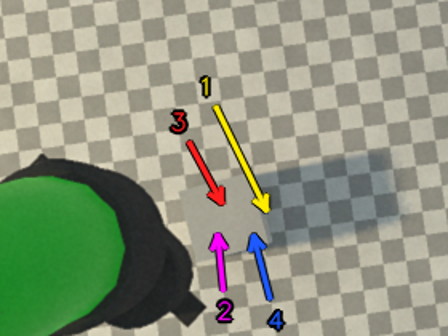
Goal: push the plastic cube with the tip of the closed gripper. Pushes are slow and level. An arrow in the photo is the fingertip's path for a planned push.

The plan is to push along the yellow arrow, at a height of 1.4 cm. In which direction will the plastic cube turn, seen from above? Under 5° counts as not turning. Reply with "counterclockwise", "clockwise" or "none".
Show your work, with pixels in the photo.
The push goes from [216, 107] to [266, 209].
In the photo, it goes mostly down.
The center of mass is at [227, 217].
The push's line passes right of the center of mass.
Pushing down, right of the center of mass, turns it clockwise.
Answer: clockwise
